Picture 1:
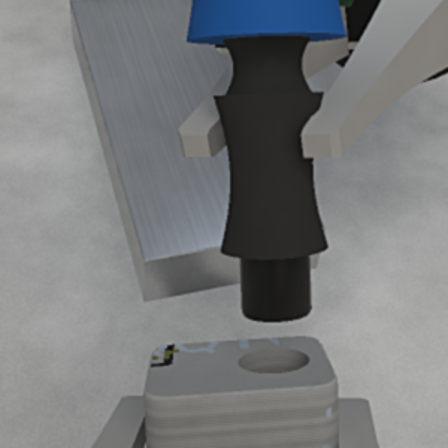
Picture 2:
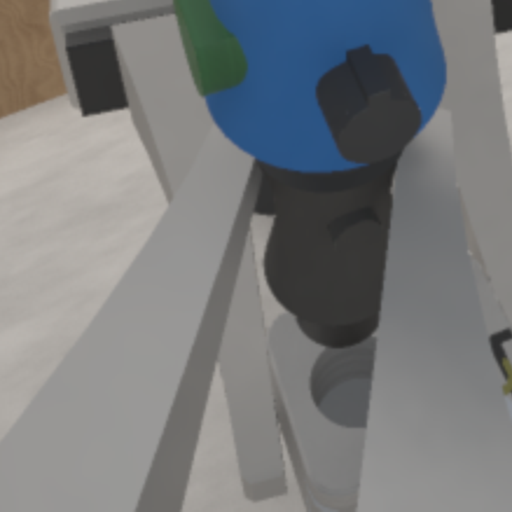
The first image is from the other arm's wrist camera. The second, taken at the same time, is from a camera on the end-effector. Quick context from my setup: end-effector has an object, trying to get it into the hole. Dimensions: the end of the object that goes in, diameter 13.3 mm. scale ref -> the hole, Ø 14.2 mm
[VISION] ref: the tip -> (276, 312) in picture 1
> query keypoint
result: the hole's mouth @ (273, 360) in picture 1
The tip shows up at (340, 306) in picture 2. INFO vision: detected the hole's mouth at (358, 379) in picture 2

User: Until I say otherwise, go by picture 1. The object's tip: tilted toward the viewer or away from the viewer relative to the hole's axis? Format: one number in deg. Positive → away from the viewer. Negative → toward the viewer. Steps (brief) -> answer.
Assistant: If it were straight, the object would be seen about 73° from end-on
It's seen about 74° from end-on
Its tail end leans 74 - 73 = 1° away from the viewer, so its tip points toward the viewer
Answer: -1
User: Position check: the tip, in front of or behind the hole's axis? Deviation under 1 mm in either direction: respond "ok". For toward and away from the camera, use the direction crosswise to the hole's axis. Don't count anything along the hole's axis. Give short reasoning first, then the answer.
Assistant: Picture 1: tip at (276, 312), hole at (273, 360)
Picture 2: tip at (340, 306), hole at (358, 379)
Let g be the gap along the axis, d the offset away from picture 1's camera, and s the offset to the right in picture 1
s ≈ 0.9 mm
In picture 1 it looks 8.8 mm out along the axis: 0.94 g + 0.34 d = 8.8
In picture 2 it looks 9.8 mm out along the axis: 0.48 g - 0.86 d - 0.18 s = 9.8
Solving: g = 11.3 mm, d = -5.3 mm
Answer: In front
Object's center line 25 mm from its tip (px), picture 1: (272, 181)
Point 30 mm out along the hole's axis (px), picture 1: (268, 211)
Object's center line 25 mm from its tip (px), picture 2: (333, 202)
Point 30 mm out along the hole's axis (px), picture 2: (350, 260)
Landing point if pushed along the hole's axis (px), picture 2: (343, 349)
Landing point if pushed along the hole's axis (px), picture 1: (278, 369)
